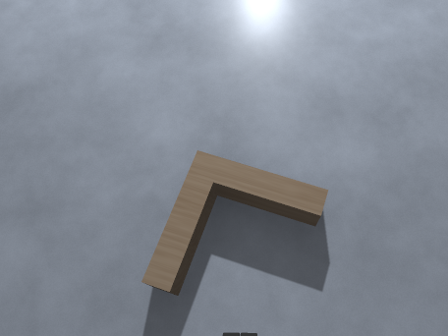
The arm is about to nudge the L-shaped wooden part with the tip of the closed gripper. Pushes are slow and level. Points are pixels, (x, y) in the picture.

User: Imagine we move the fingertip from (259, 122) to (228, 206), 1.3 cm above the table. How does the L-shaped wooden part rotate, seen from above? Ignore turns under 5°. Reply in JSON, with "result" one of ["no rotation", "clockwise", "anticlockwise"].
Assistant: {"result": "no rotation"}
